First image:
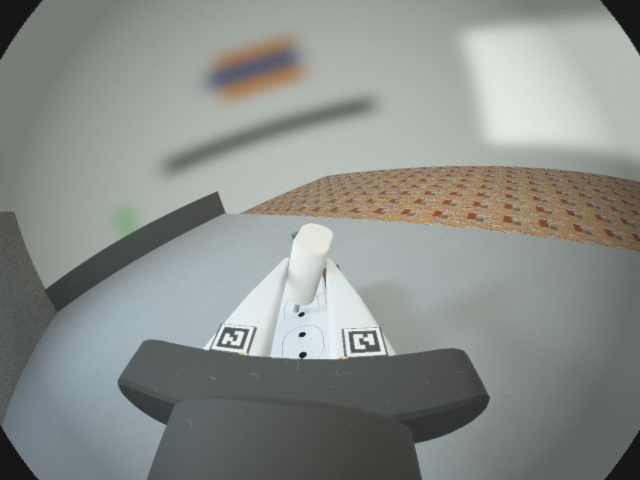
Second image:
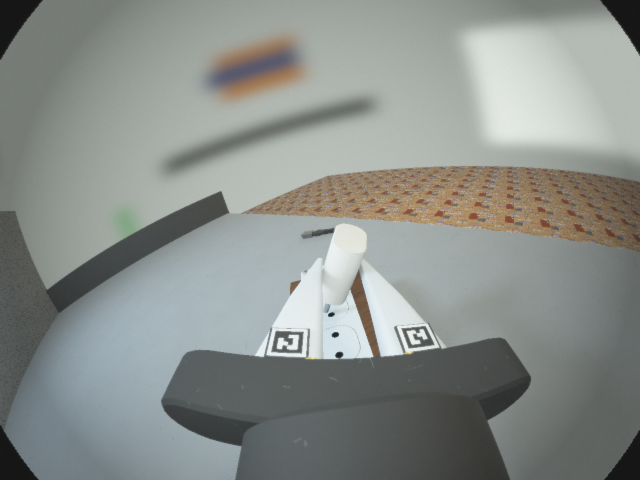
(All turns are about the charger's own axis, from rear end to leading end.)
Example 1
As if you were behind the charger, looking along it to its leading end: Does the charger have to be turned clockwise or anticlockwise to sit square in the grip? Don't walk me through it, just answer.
anticlockwise
